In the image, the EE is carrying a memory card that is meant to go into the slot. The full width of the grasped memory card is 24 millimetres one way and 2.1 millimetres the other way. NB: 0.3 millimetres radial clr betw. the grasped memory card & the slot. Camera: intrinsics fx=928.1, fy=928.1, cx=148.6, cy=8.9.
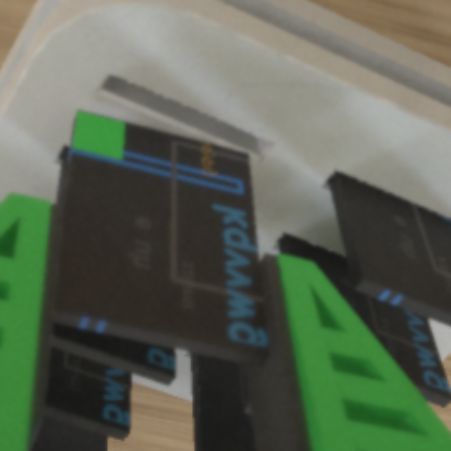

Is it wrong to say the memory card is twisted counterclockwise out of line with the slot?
No
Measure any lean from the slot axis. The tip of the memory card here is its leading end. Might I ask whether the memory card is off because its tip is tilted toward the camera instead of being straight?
Yes
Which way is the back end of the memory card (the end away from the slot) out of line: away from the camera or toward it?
Away from the camera
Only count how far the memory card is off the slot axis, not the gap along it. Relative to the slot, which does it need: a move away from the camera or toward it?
toward
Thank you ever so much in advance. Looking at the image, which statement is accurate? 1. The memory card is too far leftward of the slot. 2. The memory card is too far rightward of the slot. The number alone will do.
1
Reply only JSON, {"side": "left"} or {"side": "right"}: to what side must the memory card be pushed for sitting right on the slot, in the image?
{"side": "right"}
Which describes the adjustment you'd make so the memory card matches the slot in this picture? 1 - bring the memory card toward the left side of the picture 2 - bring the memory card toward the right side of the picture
2
